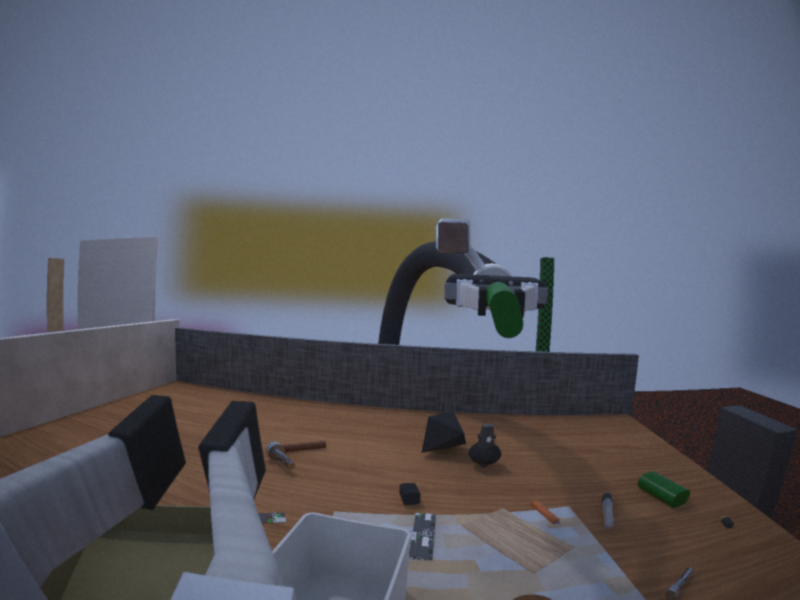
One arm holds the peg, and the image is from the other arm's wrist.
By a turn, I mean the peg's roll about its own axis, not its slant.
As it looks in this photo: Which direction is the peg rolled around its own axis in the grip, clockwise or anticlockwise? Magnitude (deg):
anticlockwise, 18°

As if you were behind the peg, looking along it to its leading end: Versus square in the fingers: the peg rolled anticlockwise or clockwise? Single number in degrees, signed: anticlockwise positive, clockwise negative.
-18

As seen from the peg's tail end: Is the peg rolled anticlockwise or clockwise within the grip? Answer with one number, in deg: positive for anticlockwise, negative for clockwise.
-18

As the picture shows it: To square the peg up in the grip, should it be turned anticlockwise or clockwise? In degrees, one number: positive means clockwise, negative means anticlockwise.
+18
